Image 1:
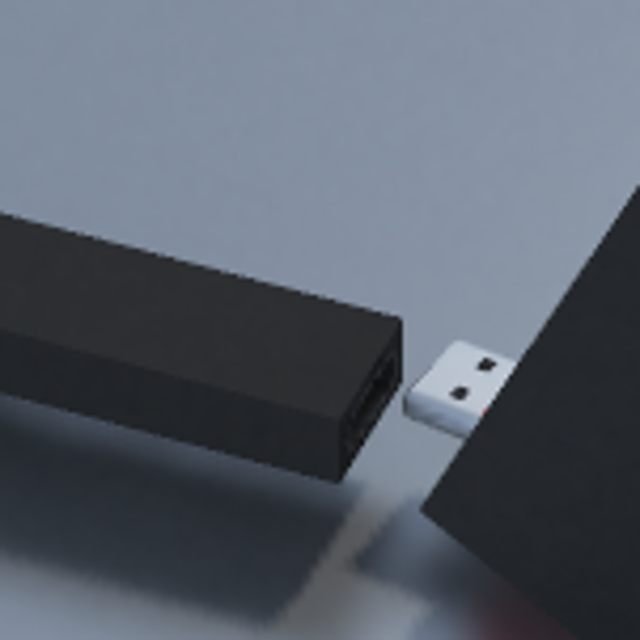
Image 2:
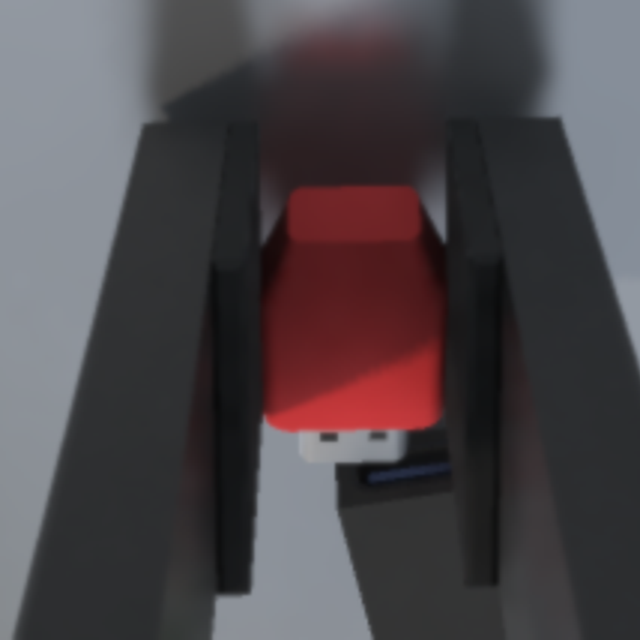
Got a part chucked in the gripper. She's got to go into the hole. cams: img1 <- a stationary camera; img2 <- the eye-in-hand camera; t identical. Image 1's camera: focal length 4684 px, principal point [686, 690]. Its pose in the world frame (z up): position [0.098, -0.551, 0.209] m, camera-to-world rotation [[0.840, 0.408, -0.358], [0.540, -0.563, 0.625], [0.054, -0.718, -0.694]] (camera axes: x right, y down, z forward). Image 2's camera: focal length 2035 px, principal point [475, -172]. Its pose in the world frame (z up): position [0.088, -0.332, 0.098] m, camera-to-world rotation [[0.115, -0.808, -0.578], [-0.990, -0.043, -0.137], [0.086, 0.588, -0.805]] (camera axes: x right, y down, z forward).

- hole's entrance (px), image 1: [371, 401]
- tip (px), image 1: [430, 377]
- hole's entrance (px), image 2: [409, 465]
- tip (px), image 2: [353, 450]
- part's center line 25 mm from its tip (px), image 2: [354, 225]
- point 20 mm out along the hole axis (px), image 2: [369, 294]
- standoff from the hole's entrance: 3 mm
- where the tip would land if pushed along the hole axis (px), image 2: [359, 472]
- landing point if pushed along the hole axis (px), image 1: [392, 367]
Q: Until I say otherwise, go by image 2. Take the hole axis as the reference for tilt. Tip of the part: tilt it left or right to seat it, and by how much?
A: Right by 9°
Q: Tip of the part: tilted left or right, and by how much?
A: Left by 9°
